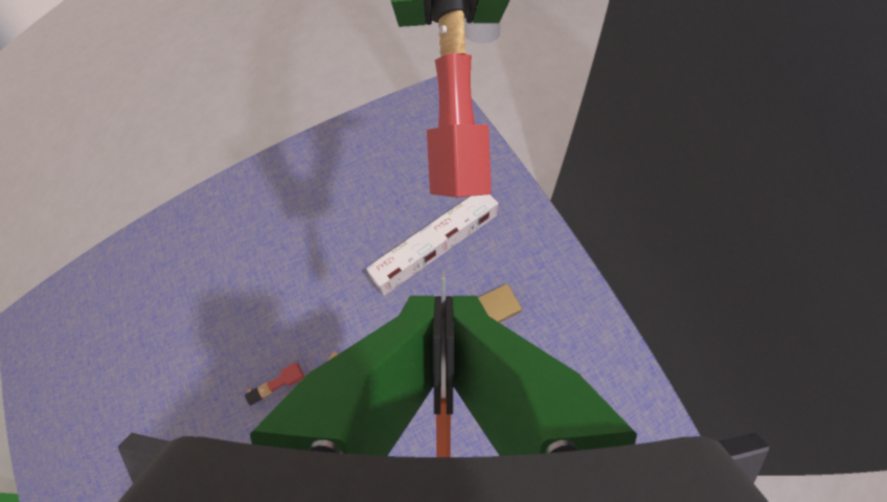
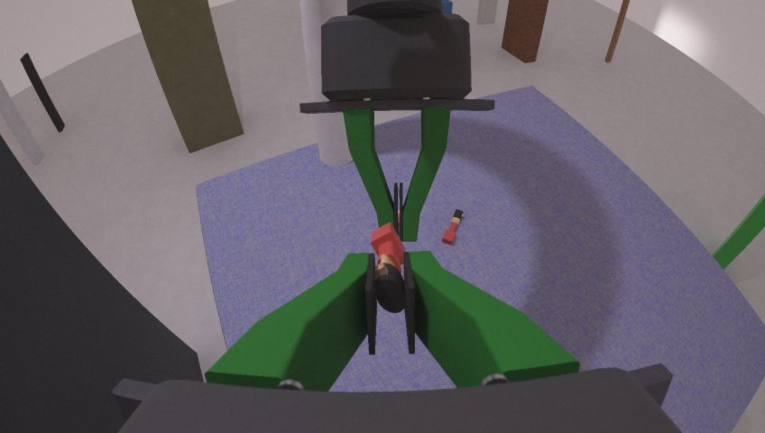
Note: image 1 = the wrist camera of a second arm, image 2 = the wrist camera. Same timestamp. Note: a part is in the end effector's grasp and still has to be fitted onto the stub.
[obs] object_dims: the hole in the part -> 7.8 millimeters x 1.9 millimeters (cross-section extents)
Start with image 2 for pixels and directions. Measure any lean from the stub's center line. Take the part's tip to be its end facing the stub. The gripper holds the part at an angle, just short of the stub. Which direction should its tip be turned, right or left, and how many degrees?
Right, 3 degrees

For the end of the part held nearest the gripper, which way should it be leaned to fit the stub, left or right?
left

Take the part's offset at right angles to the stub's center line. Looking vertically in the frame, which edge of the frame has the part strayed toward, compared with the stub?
The top edge

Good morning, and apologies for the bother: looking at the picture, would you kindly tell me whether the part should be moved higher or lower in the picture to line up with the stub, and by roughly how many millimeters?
Lower, by 8.5 mm

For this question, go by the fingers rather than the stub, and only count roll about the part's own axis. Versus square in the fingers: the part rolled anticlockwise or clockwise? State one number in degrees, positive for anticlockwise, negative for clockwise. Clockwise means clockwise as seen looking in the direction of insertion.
27

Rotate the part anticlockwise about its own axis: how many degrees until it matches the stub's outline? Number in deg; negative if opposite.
-28

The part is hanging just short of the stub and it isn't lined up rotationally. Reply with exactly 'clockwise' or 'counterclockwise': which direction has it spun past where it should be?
counterclockwise

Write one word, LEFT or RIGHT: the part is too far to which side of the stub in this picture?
LEFT

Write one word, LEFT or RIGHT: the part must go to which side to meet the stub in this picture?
RIGHT

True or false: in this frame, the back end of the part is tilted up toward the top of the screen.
False

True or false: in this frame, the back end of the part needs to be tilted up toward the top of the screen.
True
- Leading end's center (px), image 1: [459, 194]
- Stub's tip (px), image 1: [443, 273]
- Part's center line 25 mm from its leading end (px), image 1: [455, 107]
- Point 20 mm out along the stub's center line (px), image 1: [443, 212]
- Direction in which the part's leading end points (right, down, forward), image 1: [0.05, 0.98, 0.21]
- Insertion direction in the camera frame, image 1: [0.00, 0.96, 0.29]
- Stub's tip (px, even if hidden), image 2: [398, 245]
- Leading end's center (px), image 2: [388, 240]
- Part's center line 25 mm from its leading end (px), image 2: [389, 256]
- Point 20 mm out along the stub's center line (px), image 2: [397, 253]
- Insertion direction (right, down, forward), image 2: [0.06, -0.15, 0.99]
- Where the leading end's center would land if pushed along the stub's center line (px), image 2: [390, 231]
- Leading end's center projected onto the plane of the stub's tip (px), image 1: [458, 283]
